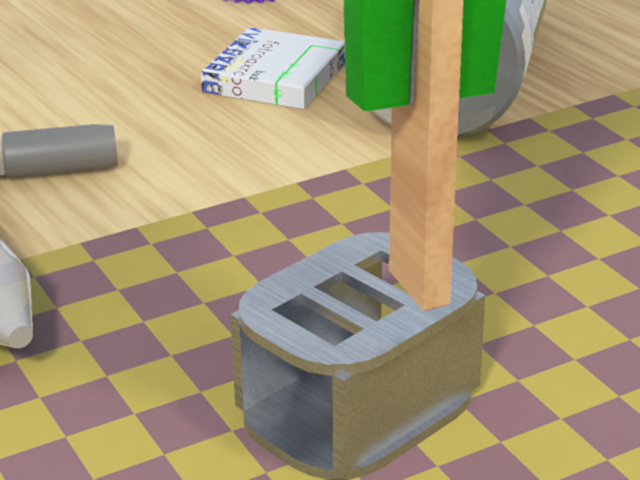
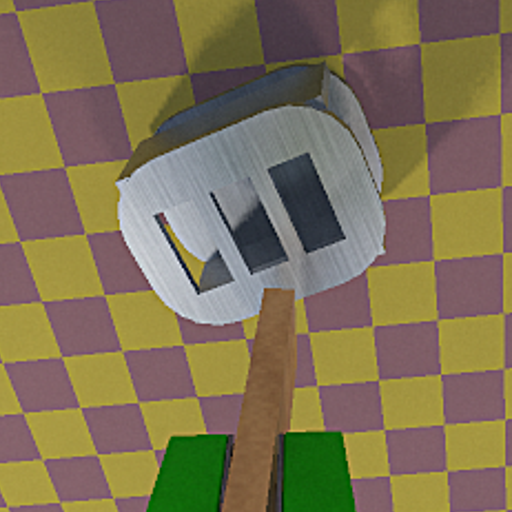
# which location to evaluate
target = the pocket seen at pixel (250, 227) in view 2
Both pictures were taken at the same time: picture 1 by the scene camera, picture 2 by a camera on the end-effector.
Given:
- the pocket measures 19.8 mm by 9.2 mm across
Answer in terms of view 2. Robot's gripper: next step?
Twist the gripped block 22.0° counterclockwise, as seen from its tail end. Shift the gripped block 0.0102 m left and 0.0151 m to the near side. Then push it straight in.
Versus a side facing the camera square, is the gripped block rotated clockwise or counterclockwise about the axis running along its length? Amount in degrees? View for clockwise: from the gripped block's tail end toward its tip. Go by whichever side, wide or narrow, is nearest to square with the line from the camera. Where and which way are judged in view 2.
counterclockwise, 9.8°
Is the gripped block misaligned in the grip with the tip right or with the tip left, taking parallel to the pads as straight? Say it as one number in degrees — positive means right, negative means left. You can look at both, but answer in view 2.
3.3
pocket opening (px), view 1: (358,295)
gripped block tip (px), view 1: (418,290)
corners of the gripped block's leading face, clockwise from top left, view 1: (394,274), (413,270), (444,306), (424,310)
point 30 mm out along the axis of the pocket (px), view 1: (359,179)
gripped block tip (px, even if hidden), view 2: (281,322)
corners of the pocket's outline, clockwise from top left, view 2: (208,192), (249,176), (289,260), (250,274)
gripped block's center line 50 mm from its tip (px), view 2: (259,472)
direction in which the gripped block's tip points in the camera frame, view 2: [0.03, -0.60, 0.80]
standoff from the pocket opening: 0.0101 m
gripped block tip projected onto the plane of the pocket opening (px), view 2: (284,300)
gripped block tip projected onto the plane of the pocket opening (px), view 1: (417,329)
